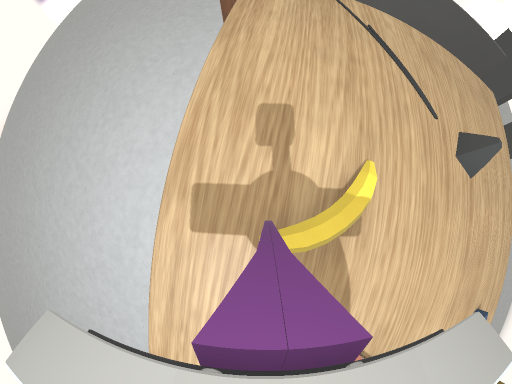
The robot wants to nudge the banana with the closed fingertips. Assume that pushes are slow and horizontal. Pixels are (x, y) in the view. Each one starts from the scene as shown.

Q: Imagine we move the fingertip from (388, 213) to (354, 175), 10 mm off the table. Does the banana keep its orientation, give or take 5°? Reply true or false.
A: false

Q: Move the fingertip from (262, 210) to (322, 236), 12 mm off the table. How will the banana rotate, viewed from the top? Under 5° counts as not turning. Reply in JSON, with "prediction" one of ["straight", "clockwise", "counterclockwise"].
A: {"prediction": "counterclockwise"}

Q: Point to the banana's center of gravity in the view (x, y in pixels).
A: (334, 215)
